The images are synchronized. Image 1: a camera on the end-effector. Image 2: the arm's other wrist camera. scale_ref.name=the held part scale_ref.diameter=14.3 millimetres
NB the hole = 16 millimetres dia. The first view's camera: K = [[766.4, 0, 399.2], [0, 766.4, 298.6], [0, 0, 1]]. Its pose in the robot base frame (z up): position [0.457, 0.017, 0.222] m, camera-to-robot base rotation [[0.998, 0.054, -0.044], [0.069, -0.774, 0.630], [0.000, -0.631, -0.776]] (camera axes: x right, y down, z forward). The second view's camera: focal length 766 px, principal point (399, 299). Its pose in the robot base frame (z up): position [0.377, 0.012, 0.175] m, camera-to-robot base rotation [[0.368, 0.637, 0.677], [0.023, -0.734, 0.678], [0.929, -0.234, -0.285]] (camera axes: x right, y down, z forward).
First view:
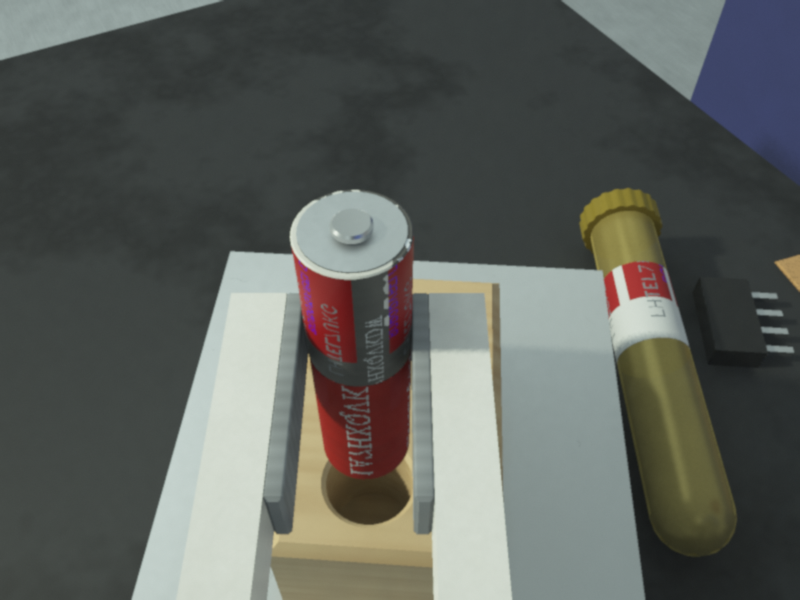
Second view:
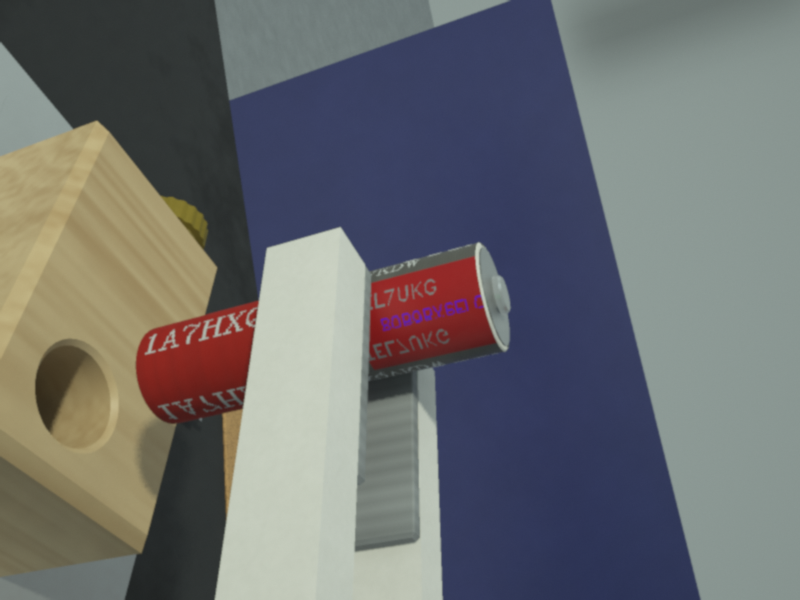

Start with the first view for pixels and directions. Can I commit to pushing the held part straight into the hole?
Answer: Yes. It's lined up and straight, so guide it straight in.
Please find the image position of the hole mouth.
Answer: (369, 480)
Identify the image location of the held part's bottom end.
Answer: (366, 440)
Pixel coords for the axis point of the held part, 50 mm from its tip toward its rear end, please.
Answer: (351, 230)
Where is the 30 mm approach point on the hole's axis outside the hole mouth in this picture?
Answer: (363, 392)
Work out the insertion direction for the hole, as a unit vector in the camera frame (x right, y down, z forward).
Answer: [0.00, 0.63, 0.78]
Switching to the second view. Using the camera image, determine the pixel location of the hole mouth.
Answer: (79, 395)
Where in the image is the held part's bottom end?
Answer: (165, 375)
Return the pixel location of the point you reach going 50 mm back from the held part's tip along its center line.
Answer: (495, 296)
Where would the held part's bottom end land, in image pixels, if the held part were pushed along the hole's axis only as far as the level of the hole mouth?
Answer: (79, 396)
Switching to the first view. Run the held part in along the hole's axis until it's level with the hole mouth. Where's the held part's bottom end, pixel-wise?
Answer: (369, 482)
